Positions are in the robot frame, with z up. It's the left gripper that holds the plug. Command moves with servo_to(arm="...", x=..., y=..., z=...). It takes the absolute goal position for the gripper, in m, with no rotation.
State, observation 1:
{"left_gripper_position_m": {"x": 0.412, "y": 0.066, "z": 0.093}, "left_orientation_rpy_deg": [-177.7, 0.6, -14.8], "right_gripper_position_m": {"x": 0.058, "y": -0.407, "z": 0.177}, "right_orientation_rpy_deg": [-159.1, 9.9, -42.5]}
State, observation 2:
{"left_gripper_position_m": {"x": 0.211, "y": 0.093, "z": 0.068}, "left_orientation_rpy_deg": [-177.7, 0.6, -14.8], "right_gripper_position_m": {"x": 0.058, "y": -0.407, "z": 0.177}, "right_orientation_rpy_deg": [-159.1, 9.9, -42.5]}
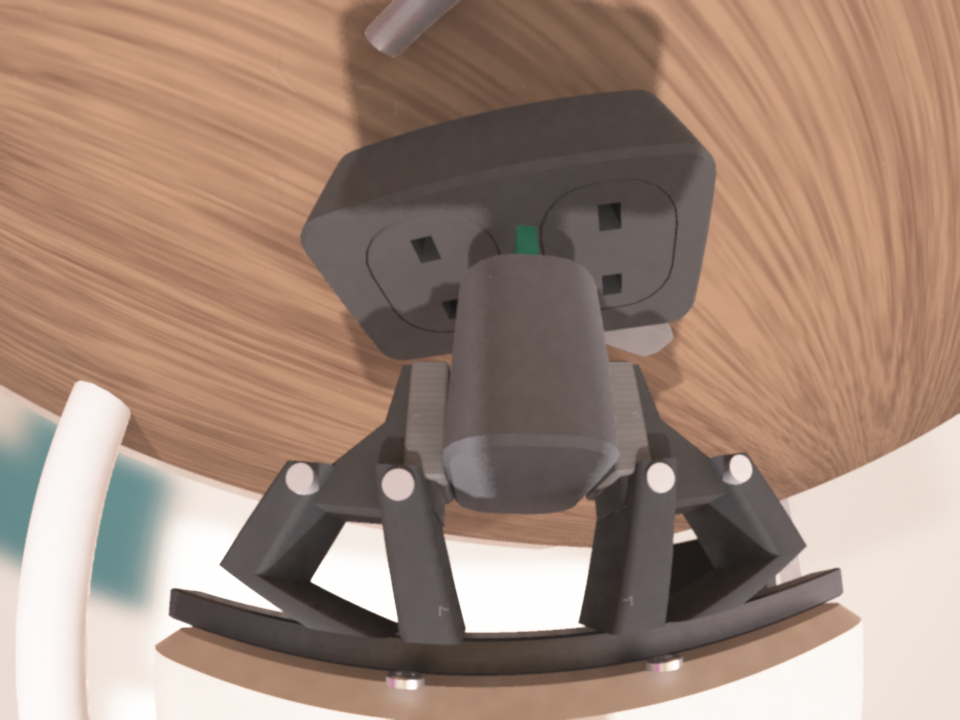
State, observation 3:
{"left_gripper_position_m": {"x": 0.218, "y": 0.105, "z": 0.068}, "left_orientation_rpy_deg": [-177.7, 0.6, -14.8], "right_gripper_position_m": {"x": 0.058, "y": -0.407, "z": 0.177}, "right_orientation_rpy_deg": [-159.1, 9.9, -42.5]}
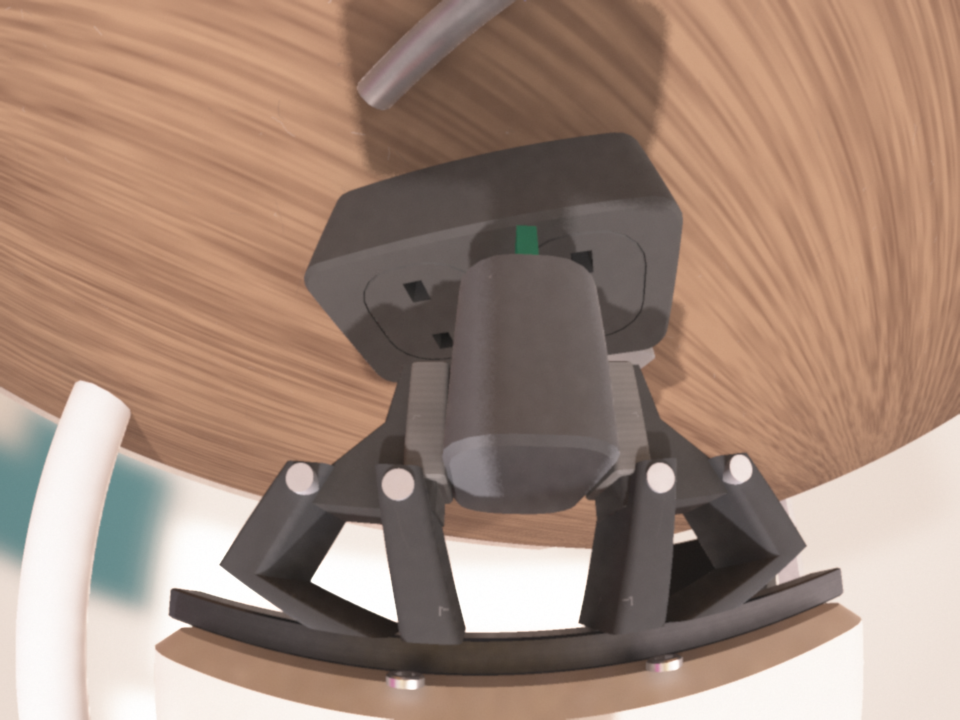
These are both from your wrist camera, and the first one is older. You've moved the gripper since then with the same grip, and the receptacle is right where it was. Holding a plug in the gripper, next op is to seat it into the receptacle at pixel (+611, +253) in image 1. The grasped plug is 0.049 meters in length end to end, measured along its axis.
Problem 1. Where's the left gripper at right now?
{"x": 0.218, "y": 0.105, "z": 0.068}
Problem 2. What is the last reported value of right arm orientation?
[-159.1, 9.9, -42.5]
